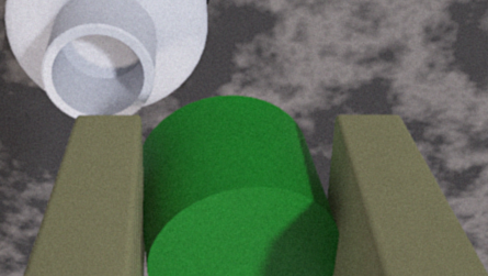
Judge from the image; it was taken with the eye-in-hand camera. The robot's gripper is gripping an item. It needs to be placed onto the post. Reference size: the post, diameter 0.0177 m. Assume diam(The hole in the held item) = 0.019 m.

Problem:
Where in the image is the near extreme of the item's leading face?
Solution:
[230, 93]

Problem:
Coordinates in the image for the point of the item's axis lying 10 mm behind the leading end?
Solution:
[234, 215]

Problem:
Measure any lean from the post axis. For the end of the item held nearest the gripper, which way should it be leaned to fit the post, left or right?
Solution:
left

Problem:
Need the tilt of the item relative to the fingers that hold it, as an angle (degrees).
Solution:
8°

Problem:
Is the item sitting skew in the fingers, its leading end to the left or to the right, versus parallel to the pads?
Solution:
Left

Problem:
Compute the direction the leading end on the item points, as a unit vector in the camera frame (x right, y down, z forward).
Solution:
[-0.11, -0.58, 0.81]

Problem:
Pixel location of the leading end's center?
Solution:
[222, 164]

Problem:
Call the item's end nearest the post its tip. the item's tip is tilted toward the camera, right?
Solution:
yes

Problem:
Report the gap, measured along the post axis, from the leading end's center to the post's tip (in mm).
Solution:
23 mm

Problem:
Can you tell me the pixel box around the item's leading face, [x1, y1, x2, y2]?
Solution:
[137, 94, 306, 227]

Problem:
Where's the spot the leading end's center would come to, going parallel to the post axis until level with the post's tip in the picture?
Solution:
[216, 81]

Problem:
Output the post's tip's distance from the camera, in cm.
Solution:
13.6 cm

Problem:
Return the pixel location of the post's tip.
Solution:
[97, 76]

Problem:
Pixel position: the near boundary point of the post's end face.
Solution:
[98, 24]

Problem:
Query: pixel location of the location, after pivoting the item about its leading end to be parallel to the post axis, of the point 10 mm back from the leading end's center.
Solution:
[225, 210]
